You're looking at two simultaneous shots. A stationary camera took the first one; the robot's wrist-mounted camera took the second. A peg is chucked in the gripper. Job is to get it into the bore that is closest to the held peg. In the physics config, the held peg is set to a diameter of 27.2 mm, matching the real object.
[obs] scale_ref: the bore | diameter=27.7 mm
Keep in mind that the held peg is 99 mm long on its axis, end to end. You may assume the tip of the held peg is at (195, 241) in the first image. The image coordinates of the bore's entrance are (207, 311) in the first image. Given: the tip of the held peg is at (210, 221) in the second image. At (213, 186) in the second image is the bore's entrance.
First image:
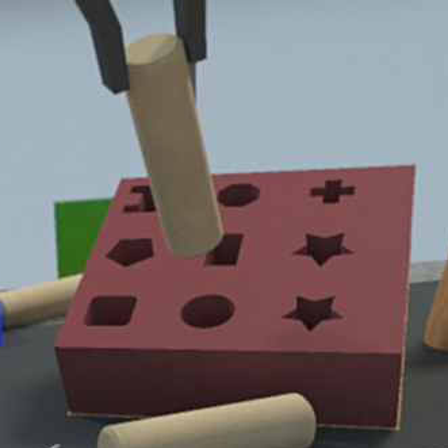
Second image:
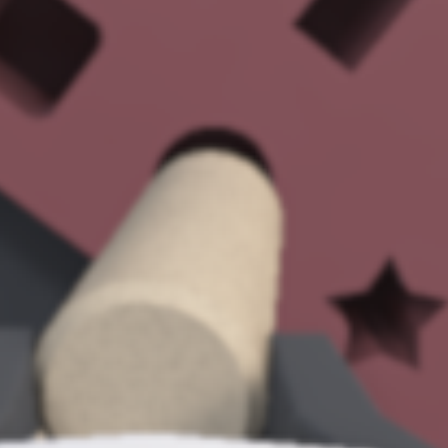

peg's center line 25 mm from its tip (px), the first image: (184, 198)
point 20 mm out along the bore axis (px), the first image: (204, 279)
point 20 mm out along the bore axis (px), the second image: (217, 203)
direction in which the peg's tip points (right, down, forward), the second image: [0.12, -0.28, 0.95]
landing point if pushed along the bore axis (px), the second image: (202, 182)
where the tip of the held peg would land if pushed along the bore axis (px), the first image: (202, 312)
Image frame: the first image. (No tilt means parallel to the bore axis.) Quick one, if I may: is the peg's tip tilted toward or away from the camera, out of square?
Away
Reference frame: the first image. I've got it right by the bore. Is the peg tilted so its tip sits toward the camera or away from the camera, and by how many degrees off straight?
Tip away from the camera, 2.6°
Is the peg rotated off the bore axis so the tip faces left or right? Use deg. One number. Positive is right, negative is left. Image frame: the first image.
6.2
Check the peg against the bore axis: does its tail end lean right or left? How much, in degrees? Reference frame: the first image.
6.2 degrees left
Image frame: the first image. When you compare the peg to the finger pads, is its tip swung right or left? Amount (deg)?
6.8 degrees right
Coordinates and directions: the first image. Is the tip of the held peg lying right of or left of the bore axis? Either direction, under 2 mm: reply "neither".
left
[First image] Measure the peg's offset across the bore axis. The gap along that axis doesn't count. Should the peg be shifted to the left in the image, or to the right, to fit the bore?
It should be shifted to the right.
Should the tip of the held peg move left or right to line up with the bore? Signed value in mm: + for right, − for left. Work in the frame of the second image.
2
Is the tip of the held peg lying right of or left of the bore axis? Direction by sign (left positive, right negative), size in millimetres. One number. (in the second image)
2
